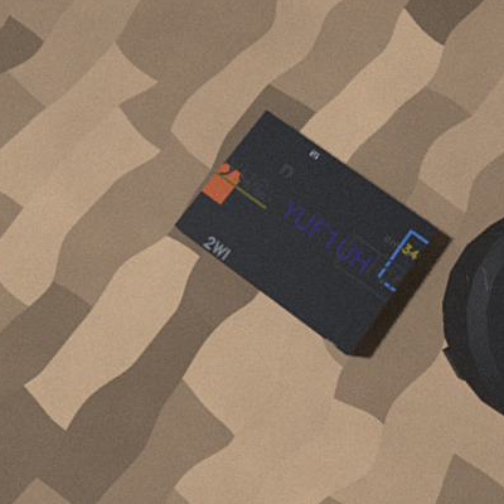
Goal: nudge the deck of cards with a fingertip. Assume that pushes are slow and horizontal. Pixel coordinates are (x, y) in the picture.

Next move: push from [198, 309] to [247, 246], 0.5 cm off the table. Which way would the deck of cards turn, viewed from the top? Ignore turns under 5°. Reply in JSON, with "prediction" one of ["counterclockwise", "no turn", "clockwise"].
{"prediction": "clockwise"}
